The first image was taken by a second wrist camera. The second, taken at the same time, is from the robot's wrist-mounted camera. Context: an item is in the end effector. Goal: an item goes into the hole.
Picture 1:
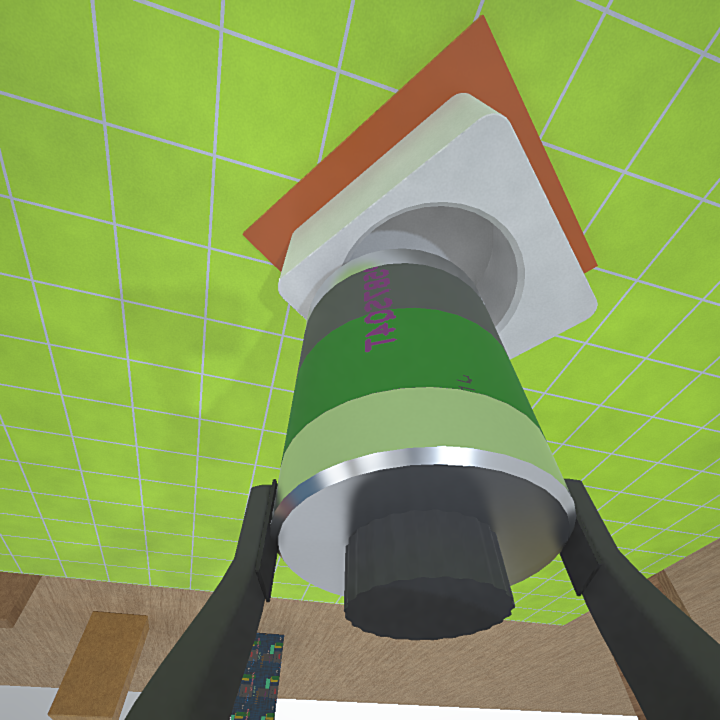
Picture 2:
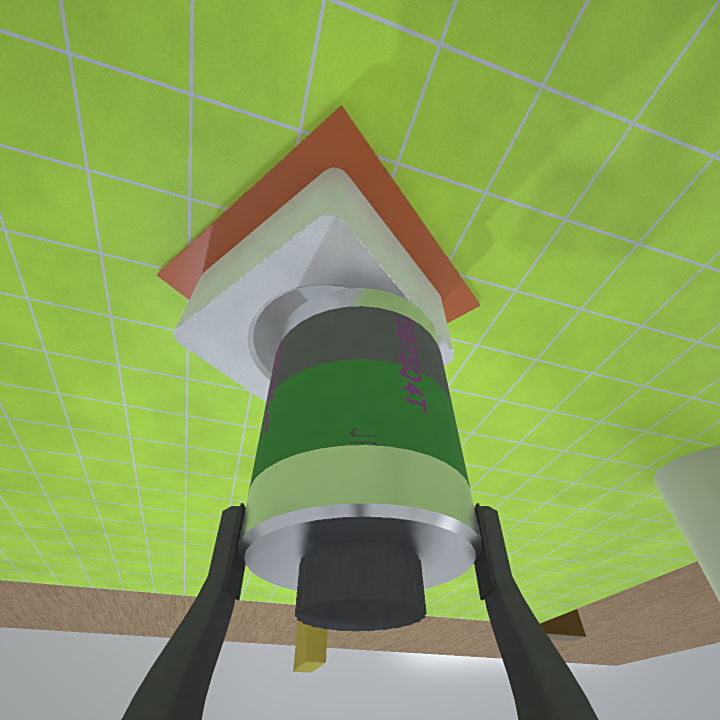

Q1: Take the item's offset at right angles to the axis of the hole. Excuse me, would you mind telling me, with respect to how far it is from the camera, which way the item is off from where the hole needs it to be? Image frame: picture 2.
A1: Too near the camera
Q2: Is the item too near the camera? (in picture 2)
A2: Yes
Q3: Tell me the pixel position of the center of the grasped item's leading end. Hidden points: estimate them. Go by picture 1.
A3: (394, 328)
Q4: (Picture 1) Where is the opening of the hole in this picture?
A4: (429, 296)
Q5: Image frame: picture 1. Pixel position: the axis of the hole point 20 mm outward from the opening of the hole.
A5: (437, 327)
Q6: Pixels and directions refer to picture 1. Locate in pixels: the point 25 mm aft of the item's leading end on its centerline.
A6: (400, 373)
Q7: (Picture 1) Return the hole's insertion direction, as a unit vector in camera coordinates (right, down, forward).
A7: [-0.01, -0.64, 0.77]
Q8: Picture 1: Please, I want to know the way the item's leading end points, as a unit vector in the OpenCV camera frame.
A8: [0.00, -0.64, 0.77]
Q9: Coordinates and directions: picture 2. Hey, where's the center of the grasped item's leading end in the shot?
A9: (358, 350)
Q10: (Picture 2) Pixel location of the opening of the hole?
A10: (328, 350)
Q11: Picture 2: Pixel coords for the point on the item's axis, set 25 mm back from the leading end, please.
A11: (358, 398)
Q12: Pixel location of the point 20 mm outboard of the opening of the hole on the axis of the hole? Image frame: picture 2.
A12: (325, 384)
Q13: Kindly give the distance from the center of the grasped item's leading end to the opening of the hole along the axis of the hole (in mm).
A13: 8.6 mm
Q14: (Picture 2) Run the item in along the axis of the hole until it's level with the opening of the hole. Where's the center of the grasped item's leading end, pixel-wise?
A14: (358, 336)
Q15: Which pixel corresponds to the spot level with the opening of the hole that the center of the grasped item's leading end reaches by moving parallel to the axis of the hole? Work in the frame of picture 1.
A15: (393, 315)
